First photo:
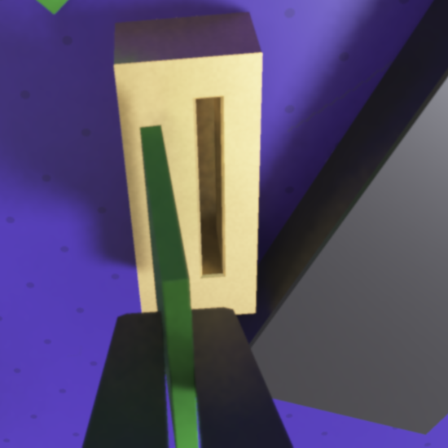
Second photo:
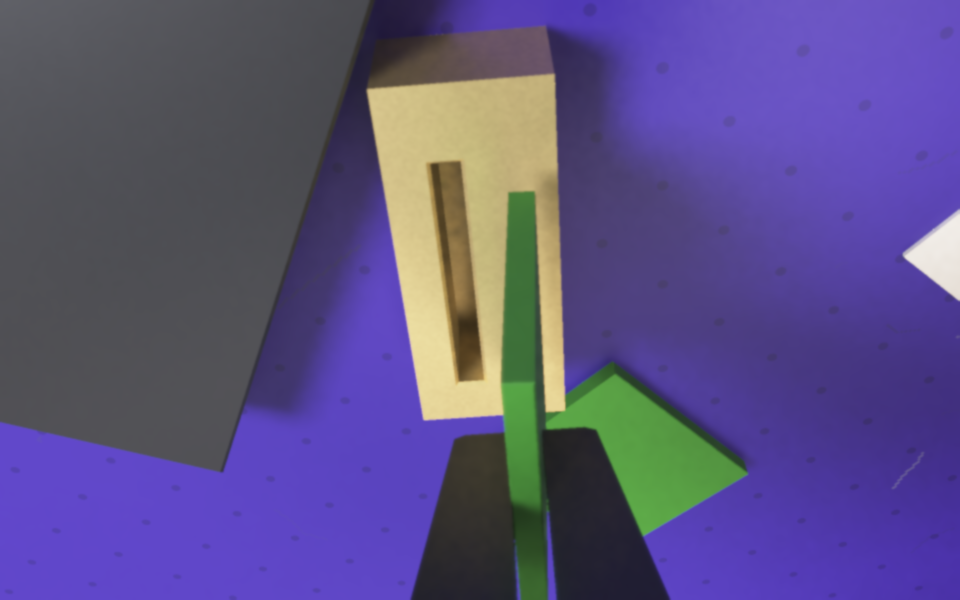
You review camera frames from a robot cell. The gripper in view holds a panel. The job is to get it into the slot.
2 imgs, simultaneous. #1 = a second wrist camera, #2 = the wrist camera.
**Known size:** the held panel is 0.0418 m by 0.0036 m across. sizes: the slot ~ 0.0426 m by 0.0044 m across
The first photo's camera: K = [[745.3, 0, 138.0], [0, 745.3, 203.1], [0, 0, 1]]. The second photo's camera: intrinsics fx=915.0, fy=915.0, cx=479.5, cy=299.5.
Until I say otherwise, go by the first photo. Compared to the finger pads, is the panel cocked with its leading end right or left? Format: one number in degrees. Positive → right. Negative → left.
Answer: -4
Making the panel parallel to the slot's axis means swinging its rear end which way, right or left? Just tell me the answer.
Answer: Left
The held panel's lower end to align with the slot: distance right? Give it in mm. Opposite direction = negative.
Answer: +10
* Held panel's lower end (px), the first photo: (158, 221)
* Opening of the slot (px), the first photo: (210, 195)
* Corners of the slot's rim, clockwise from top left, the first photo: (195, 100), (221, 98), (223, 275), (202, 276)
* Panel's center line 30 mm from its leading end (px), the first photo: (177, 347)
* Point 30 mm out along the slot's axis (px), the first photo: (227, 312)
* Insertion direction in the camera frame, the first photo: [-0.02, -0.63, 0.78]
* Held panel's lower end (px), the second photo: (528, 310)
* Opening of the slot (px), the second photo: (459, 284)
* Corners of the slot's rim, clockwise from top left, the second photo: (429, 165), (460, 162), (484, 382), (458, 384)
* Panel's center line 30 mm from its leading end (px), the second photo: (527, 467)
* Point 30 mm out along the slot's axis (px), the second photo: (459, 427)
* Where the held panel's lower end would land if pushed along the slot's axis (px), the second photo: (526, 281)
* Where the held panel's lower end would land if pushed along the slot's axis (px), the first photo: (156, 197)
